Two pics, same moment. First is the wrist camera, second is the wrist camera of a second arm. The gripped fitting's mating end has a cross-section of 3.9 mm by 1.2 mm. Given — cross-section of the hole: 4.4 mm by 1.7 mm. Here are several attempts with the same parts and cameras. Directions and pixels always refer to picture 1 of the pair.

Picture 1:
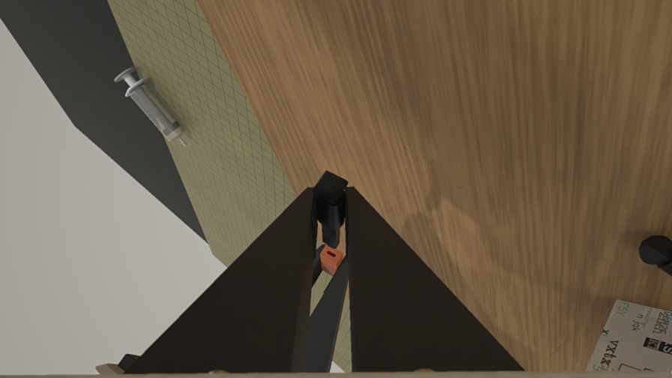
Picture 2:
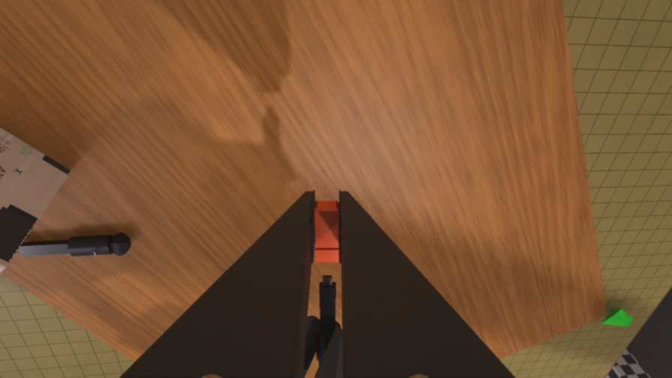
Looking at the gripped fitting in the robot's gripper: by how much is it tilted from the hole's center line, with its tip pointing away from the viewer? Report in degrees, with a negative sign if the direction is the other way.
-1

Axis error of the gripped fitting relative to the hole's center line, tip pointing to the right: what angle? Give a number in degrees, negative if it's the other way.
-1

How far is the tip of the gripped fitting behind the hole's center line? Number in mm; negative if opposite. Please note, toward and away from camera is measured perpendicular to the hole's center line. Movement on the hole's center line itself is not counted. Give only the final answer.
-0.2
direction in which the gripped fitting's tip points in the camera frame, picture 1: [-0.01, 0.49, 0.87]

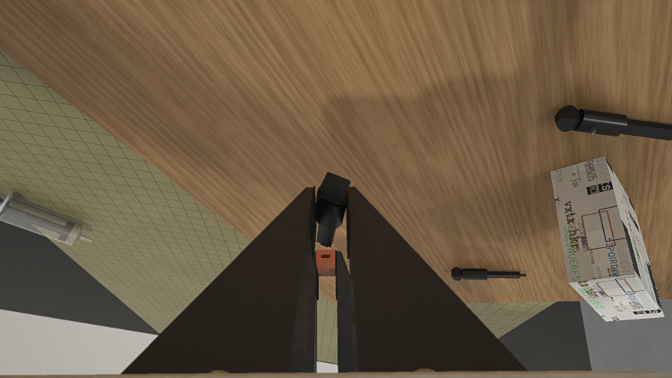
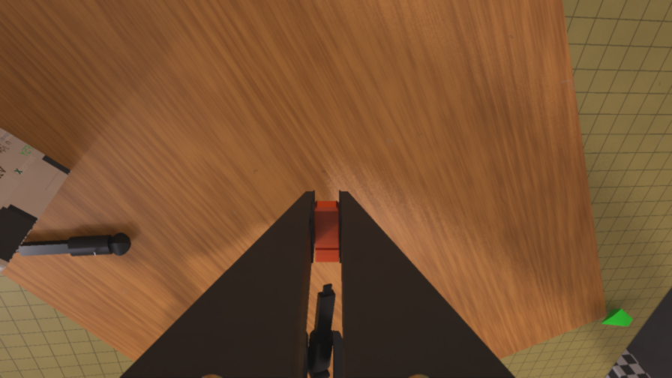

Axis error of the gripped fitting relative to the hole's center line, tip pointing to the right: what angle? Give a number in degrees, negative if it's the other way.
-6

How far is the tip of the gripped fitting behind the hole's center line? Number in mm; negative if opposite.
0.0
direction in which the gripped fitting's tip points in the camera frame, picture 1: [-0.08, 0.47, 0.88]
